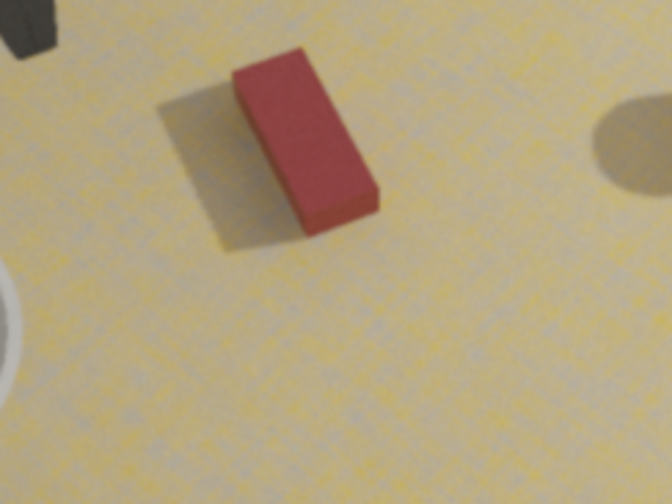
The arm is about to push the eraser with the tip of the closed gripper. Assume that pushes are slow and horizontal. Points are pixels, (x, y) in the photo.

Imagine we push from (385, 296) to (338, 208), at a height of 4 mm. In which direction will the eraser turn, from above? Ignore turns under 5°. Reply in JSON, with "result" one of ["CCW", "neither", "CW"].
{"result": "neither"}

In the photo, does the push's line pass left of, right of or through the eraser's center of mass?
Through it
